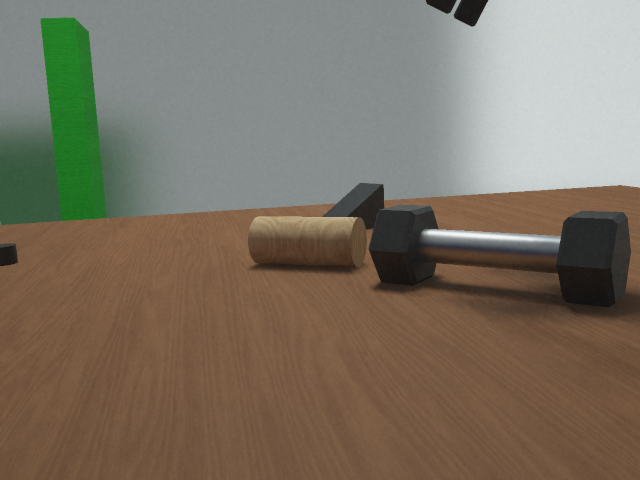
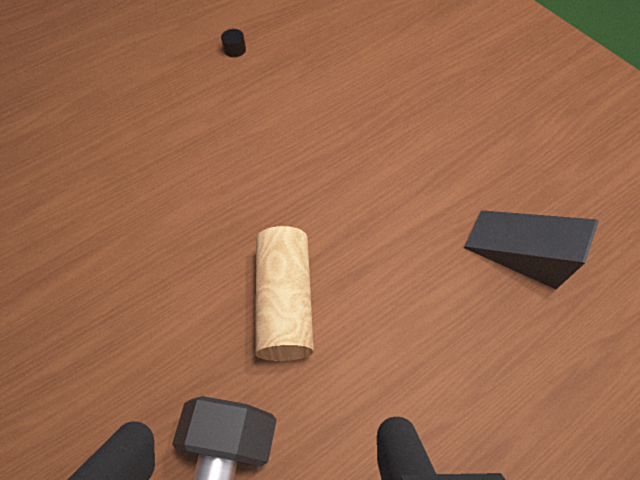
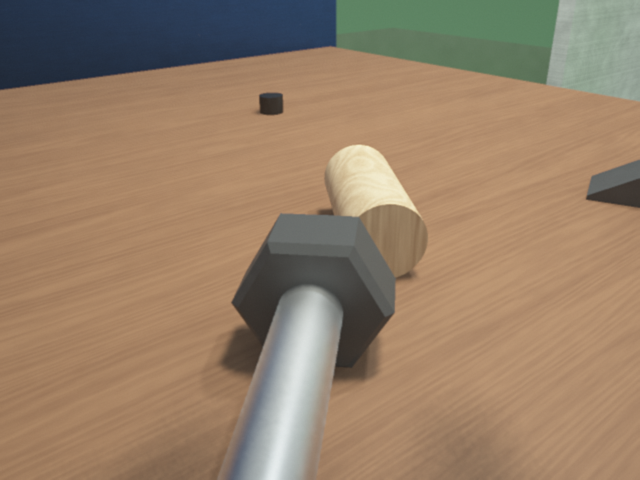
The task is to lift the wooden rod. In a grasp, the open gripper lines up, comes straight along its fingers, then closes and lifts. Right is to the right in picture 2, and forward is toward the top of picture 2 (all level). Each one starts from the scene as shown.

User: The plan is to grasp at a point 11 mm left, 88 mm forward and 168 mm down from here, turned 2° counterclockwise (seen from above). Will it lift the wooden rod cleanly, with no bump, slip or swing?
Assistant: Yes

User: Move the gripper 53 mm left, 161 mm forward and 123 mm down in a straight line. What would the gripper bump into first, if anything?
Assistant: Nothing

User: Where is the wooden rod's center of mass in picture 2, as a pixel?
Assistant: (283, 292)

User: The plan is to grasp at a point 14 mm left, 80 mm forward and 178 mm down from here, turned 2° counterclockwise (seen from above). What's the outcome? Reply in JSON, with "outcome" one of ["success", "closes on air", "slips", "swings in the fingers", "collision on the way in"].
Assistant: {"outcome": "success"}

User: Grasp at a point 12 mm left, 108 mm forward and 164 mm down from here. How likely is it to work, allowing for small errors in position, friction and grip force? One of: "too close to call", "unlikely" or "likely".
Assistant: likely

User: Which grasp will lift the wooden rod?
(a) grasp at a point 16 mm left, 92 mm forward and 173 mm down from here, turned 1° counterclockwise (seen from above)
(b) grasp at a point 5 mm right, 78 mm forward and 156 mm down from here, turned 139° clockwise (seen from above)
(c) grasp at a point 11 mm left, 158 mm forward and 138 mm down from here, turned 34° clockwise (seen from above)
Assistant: (a)
